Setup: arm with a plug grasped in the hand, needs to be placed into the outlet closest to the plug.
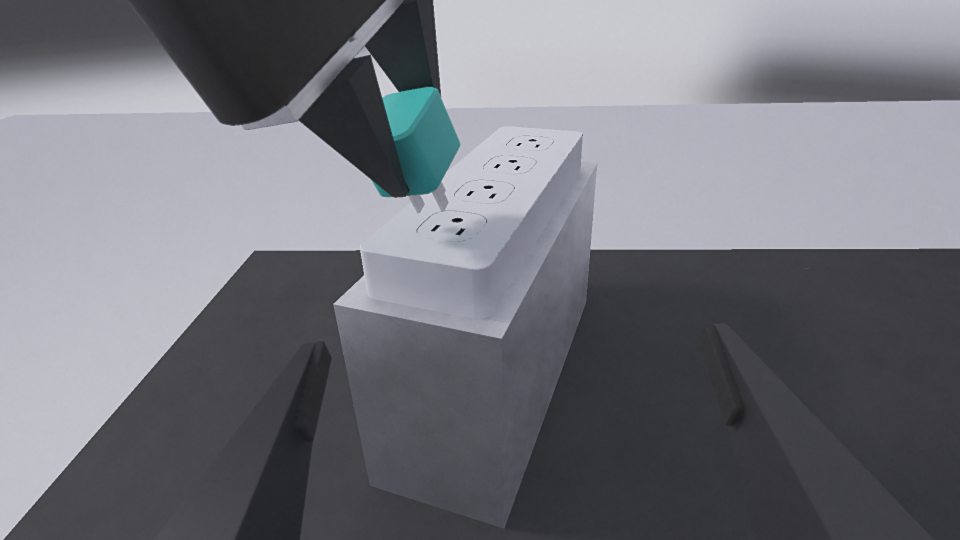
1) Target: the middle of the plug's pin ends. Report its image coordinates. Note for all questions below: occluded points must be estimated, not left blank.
[437, 201]
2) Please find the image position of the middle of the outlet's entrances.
[452, 225]
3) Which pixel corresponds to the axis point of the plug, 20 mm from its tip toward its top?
[419, 166]
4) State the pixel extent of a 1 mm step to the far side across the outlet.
0.9
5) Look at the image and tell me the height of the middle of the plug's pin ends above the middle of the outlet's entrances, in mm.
12.5
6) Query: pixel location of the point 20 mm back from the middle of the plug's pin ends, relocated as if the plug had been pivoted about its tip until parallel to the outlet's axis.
[434, 159]
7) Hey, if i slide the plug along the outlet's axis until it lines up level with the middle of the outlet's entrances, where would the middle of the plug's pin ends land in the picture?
[439, 225]
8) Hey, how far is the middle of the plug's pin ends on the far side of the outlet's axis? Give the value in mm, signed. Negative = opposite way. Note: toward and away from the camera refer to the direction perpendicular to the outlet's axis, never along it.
0.9
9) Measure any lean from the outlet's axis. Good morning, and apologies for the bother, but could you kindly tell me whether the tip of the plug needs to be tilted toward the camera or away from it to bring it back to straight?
Toward
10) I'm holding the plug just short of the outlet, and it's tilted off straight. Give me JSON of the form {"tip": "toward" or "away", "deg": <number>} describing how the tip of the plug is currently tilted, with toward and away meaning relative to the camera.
{"tip": "away", "deg": 12}
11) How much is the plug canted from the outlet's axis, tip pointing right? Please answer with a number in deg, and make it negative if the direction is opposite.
19
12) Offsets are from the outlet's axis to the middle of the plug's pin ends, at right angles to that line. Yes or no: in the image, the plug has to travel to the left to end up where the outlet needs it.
No
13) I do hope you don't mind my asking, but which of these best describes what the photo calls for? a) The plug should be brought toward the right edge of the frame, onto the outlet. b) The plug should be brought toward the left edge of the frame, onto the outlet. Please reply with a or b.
a
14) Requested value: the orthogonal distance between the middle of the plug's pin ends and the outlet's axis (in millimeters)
6.3
